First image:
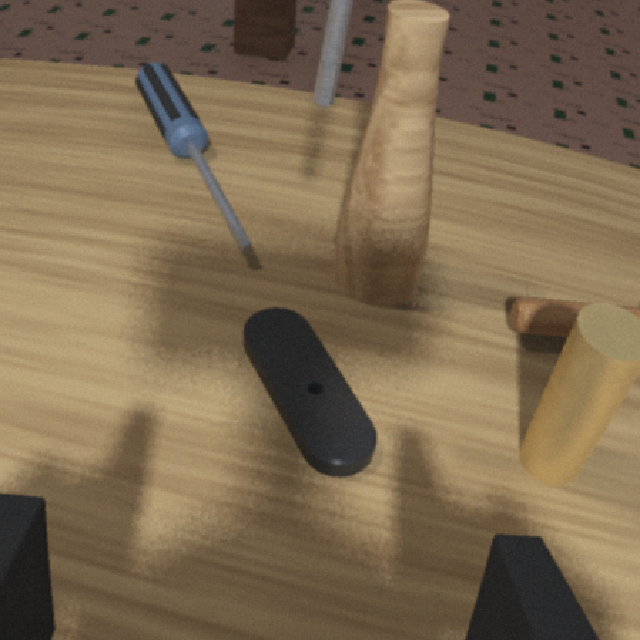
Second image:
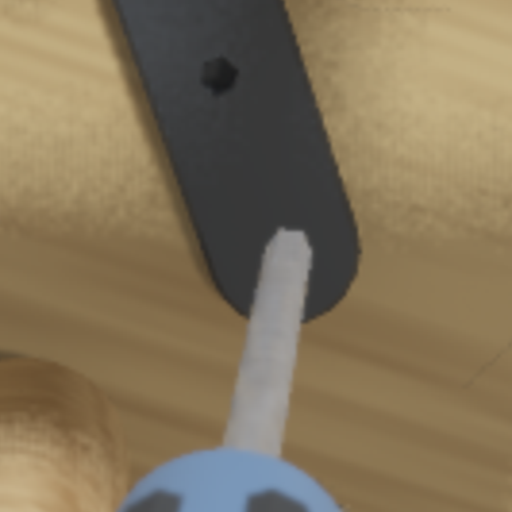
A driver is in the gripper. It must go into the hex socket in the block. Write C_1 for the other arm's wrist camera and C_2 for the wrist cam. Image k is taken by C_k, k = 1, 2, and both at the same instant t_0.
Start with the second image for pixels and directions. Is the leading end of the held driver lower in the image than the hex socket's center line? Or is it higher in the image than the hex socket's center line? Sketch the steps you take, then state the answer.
Tip at (289, 248), hex socket at (218, 77)
Gap along the axis ≈ 89.2 mm
Pushed straight in, it lands at (261, 71)
Its miss has a component of 5.8 px up in the image
Scale that way ≈ 7.86 px/mm
Offset = 5.8 / 7.86 = 0.7 mm
=> Higher

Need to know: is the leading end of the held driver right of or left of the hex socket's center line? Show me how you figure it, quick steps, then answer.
Tip at (289, 248), hex socket at (218, 77)
Gap along the axis ≈ 89.2 mm
Pushed straight in, it lands at (261, 71)
Its miss has a component of 42.2 px right
Scale that way ≈ 7.74 px/mm
Offset = 42.2 / 7.74 = 5.5 mm
=> Right

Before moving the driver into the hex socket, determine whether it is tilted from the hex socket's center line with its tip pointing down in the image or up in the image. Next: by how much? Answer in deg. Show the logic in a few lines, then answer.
Tip at (289, 248)
50 mm back along its center line: (252, 444)
If it were straight, that would be at (317, 427)
The difference has a component of 19.7 px down in the image
At about 13.1 px/mm, that's 19.7 / 13.1 = 1.5 mm
Its tail end leans asin(1.5 / 50) = 2° that way, so its tip points up in the image
=> 2° up

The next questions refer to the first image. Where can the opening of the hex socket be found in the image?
(315, 387)

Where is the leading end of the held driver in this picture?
(322, 103)

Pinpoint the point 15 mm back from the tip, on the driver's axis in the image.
(335, 36)

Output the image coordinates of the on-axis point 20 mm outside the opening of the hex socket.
(321, 337)

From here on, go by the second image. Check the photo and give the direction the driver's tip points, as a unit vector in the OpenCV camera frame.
[0.15, -0.45, 0.88]

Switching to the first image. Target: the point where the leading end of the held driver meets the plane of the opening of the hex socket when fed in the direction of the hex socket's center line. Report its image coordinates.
(296, 389)
